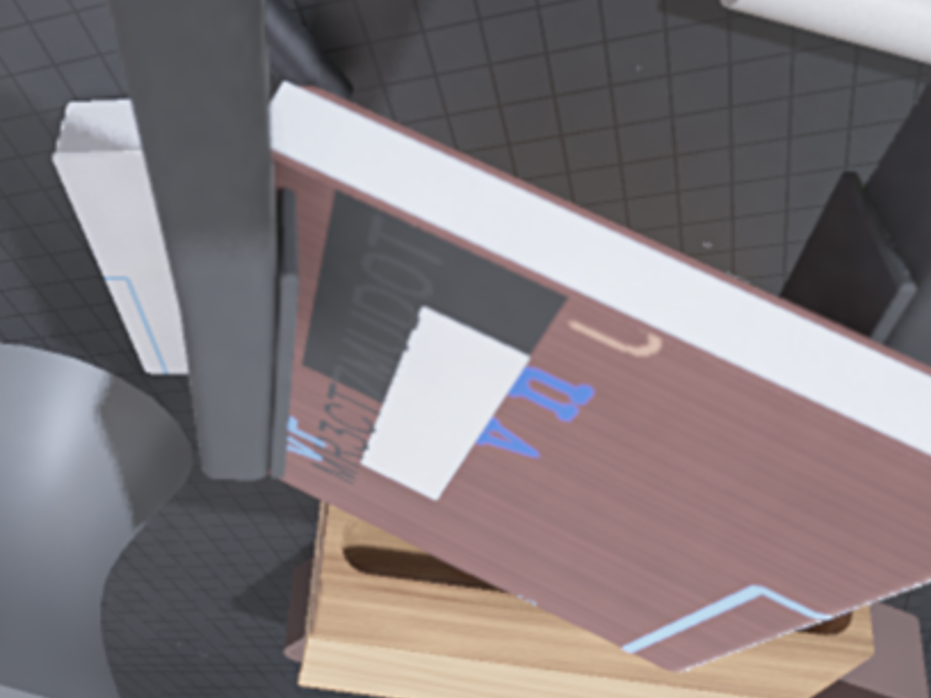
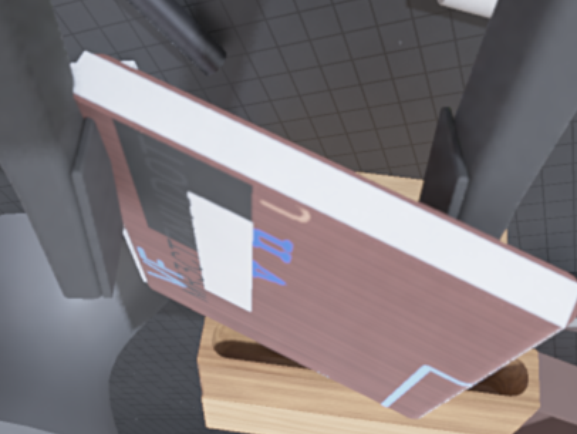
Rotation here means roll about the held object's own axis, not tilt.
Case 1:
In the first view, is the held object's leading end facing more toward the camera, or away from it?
Away

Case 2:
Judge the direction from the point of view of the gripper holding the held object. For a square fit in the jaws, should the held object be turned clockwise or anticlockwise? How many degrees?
Anticlockwise, 27°
